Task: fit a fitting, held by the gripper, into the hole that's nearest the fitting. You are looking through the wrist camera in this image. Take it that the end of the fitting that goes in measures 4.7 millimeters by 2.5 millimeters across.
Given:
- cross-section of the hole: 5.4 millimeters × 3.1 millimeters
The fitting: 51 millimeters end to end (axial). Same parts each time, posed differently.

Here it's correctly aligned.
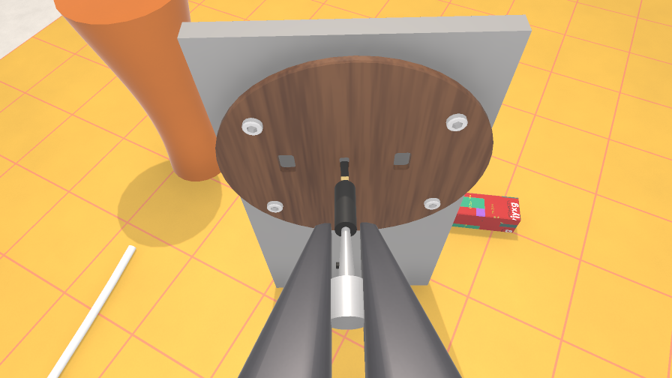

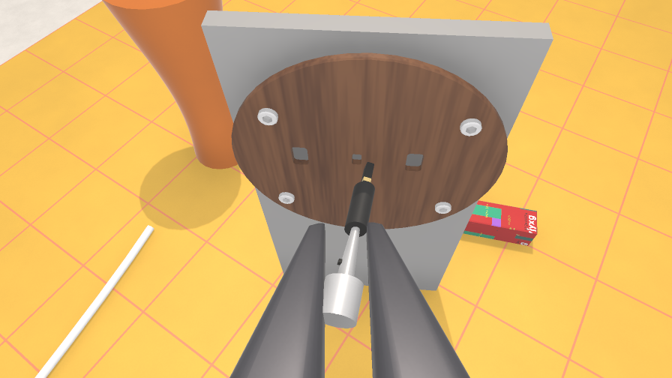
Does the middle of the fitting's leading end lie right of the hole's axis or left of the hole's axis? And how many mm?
Right, 4.2 mm
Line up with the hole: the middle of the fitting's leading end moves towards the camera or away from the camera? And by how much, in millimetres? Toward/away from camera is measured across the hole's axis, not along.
Away, 0.3 mm
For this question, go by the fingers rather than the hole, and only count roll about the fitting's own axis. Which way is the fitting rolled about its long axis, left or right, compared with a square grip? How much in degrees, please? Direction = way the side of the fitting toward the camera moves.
Right, 13°
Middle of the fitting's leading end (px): (369, 166)
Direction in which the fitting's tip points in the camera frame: [0.20, -0.82, 0.54]

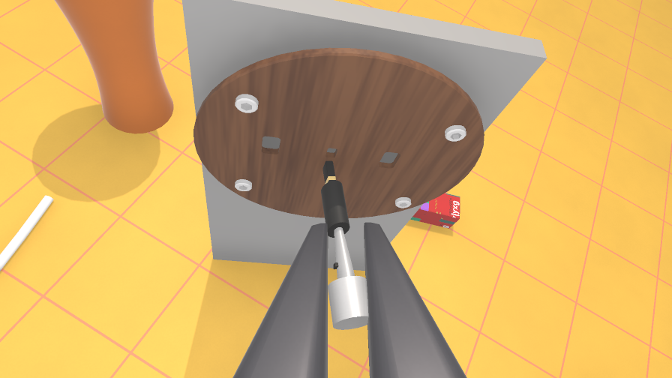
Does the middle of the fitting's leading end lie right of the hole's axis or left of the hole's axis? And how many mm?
Left, 1.1 mm
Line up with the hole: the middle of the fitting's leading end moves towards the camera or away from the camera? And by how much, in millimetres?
Towards, 5.8 mm
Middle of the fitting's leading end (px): (327, 164)
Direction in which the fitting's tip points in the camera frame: [-0.15, -0.84, 0.52]

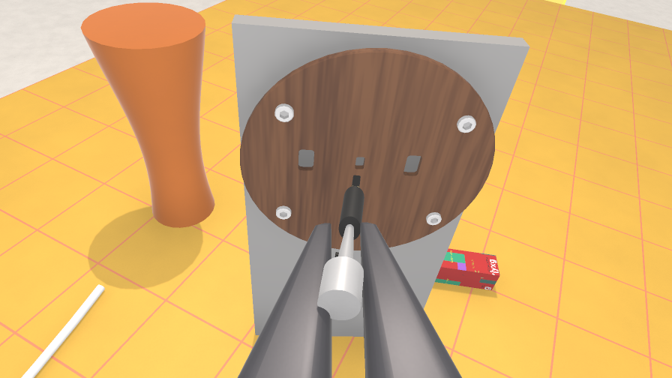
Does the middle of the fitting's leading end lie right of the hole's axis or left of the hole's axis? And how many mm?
Left, 1.8 mm
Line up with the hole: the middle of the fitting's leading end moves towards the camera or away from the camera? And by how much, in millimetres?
Towards, 0.7 mm
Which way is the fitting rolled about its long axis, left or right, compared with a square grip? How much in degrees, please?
Right, 5°
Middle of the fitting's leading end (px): (356, 180)
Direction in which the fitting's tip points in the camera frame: [0.11, -0.61, 0.78]

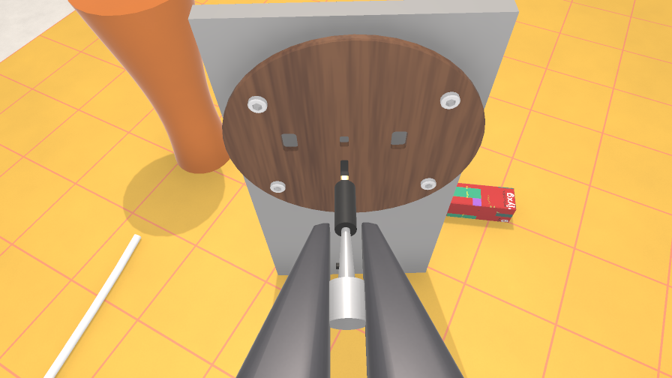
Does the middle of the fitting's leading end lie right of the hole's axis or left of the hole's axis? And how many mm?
Left, 0.1 mm
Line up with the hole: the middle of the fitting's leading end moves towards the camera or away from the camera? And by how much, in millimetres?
Away, 2.6 mm
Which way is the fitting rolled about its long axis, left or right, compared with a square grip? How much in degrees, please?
0°
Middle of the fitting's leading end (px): (344, 164)
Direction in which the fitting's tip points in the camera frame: [-0.01, -0.85, 0.53]

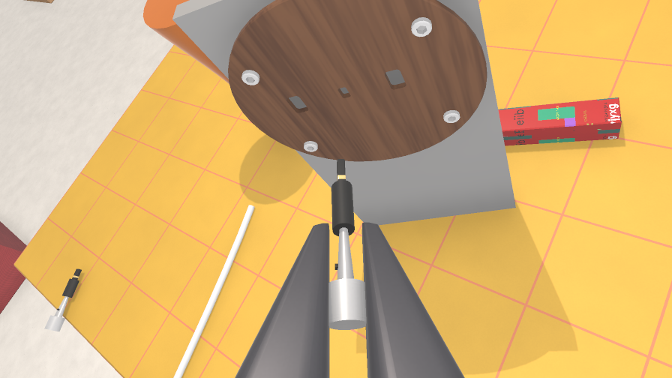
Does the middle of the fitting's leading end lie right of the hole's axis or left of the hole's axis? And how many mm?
0.0 mm
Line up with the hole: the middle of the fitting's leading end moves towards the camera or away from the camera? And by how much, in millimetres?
0.0 mm
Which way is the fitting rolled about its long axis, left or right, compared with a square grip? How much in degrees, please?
Right, 3°
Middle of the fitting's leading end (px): (340, 163)
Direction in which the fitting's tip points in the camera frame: [-0.04, -0.87, 0.50]

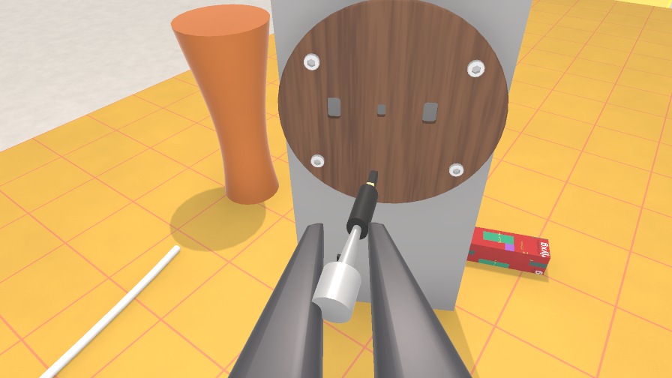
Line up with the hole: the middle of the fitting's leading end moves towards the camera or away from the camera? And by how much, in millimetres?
Towards, 3.9 mm
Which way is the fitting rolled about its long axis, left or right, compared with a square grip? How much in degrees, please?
0°
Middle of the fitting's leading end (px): (374, 175)
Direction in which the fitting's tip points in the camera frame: [0.27, -0.69, 0.68]

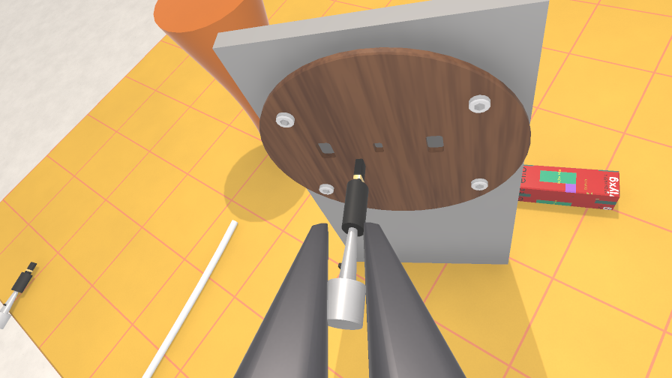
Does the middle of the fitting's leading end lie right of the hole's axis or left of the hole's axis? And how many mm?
Left, 5.3 mm
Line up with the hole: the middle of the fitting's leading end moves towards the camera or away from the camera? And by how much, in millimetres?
Away, 3.9 mm
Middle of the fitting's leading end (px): (360, 162)
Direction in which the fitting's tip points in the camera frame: [0.12, -0.87, 0.48]
